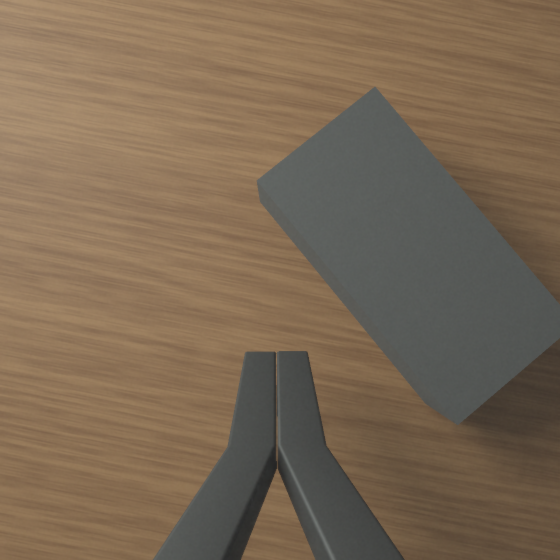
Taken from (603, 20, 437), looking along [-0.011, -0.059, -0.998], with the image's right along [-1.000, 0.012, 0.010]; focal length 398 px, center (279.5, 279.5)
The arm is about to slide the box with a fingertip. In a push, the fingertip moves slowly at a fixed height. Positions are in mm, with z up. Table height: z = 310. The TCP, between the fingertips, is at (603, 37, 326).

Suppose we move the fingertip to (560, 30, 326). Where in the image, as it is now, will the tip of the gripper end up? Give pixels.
(431, 336)

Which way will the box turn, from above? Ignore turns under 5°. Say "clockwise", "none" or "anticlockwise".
anticlockwise
